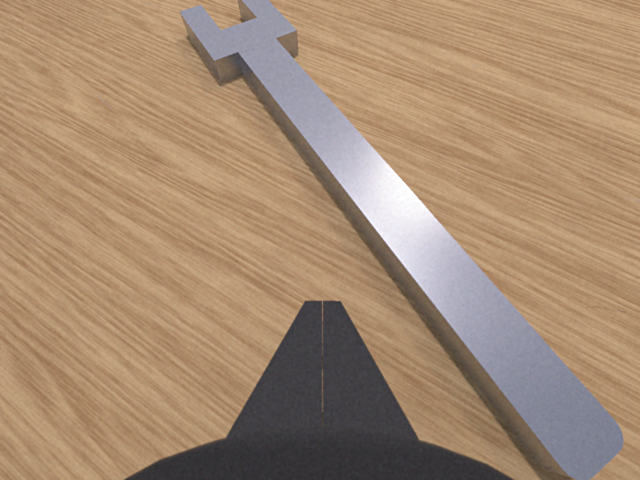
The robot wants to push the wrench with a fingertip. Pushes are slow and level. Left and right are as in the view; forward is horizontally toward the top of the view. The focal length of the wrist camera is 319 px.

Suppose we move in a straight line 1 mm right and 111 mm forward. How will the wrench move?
It slides along with almost no turn.

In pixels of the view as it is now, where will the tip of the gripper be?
[324, 99]

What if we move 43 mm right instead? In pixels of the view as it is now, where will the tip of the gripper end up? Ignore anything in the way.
[441, 314]
